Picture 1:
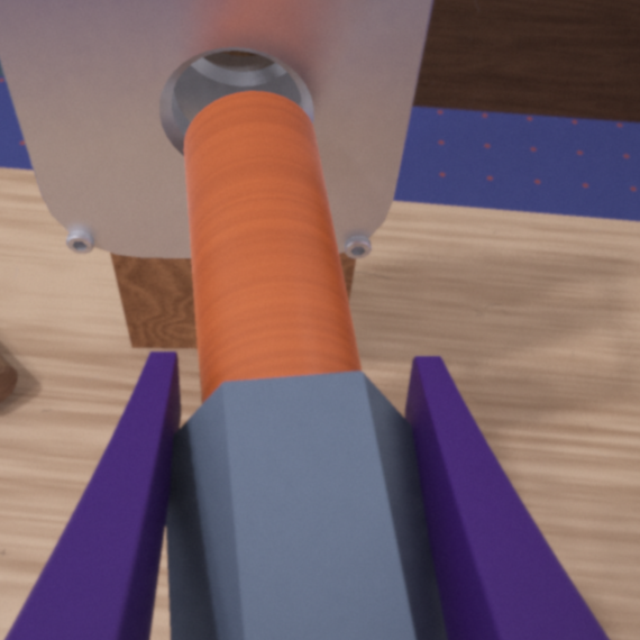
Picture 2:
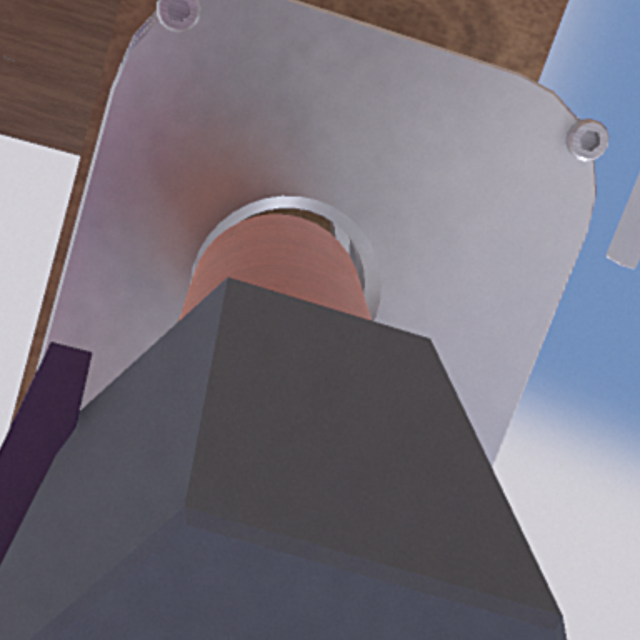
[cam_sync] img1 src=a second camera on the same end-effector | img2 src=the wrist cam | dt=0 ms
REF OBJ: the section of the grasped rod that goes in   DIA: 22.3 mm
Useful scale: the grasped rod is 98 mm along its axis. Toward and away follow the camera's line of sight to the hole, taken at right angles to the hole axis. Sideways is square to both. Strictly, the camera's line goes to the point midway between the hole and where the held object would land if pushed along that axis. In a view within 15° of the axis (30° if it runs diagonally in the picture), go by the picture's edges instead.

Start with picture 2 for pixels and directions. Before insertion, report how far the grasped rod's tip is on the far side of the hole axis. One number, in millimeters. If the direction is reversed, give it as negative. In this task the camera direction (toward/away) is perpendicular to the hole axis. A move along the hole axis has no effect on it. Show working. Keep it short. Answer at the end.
Picture 2: leading end at (275, 294), hole at (286, 291)
Picture 1: leading end at (249, 139), hole at (236, 116)
Let g be the gap along the axis, d the offset away from picture 2's camera, and s the offset to the right in picture 2
s ≈ -1.5 mm
In picture 2 it looks -0.2 mm out along the axis: 0.3 g + 0.95 d + 0.02 s = -0.2
In picture 1 it looks 3.5 mm out along the axis: 0.63 g - 0.58 d + 0.51 s = 3.5
Solving: g = 5.1 mm, d = -1.8 mm
Answer: -1.8

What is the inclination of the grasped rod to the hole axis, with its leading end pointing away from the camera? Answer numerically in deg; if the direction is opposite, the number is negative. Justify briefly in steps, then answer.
If it were straight, the grasped rod would be seen about 18° from end-on
It's seen about 14° from end-on
Its back end leans 18 - 14 = 4° closer to the camera, so its leading end points farther from the camera
Answer: +4

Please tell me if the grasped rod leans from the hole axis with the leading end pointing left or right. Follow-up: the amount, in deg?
right, 5°
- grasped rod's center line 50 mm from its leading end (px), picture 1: (282, 388)
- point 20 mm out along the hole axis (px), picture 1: (232, 200)
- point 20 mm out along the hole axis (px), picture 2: (305, 338)
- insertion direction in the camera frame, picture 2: [-0.10, -0.31, 0.95]
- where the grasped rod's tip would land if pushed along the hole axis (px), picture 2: (271, 283)
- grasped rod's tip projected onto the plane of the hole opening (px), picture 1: (249, 119)
